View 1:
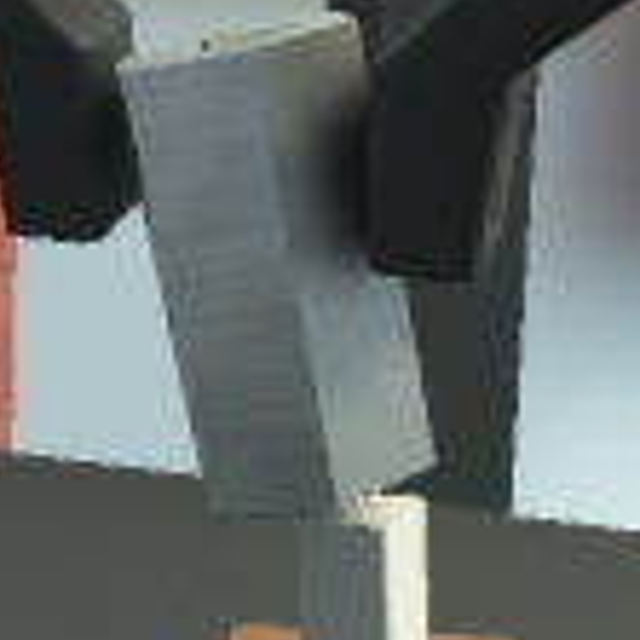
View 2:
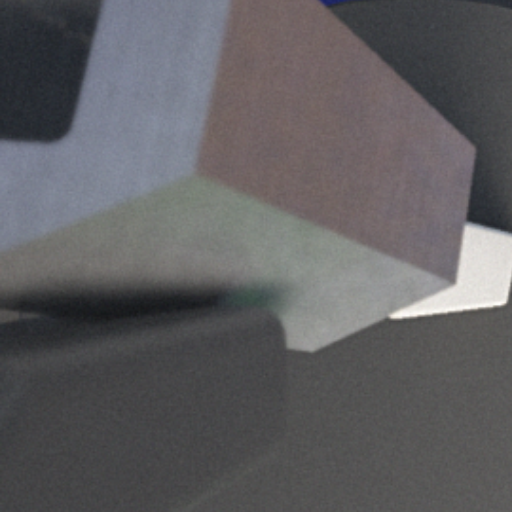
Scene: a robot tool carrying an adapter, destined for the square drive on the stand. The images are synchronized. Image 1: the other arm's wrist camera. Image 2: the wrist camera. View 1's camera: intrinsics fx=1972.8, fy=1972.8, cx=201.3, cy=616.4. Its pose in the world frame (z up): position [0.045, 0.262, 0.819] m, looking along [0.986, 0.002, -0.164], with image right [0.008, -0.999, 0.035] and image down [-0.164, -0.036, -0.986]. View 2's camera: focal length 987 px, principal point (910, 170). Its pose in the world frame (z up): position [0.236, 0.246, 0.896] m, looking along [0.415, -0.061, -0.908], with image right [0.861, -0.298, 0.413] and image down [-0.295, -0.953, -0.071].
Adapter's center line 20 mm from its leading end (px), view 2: (210, 146)
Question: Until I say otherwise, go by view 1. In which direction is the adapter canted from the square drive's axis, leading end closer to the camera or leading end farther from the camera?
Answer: Farther
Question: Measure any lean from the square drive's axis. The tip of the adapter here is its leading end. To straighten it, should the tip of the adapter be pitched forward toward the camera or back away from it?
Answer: The tip should be pitched forward toward the camera.
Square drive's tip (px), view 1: (358, 508)
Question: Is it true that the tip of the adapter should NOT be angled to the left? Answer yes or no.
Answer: no
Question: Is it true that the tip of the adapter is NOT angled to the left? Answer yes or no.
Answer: yes
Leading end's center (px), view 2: (339, 208)
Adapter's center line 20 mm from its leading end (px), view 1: (274, 266)
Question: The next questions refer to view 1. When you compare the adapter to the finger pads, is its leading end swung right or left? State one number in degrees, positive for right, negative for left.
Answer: 14
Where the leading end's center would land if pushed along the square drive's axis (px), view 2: (351, 211)
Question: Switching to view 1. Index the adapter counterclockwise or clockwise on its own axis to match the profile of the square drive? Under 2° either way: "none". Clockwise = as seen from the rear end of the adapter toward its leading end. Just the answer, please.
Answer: Clockwise
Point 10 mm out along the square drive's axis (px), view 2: (313, 252)
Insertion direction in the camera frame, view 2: [-0.22, 0.11, 0.97]
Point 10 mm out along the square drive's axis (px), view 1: (354, 403)
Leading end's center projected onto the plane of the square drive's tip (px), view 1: (317, 508)
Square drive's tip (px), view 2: (356, 255)
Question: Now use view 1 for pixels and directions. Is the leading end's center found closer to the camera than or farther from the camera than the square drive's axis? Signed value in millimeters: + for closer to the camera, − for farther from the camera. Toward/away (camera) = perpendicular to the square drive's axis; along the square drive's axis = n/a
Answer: -1
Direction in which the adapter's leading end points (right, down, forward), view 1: [0.21, 0.91, 0.35]
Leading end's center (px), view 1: (316, 475)
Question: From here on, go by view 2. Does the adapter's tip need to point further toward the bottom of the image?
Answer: No
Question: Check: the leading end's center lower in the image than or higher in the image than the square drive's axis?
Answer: Higher
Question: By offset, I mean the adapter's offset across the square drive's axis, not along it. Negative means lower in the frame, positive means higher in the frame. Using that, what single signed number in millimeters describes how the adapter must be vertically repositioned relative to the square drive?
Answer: -4 mm
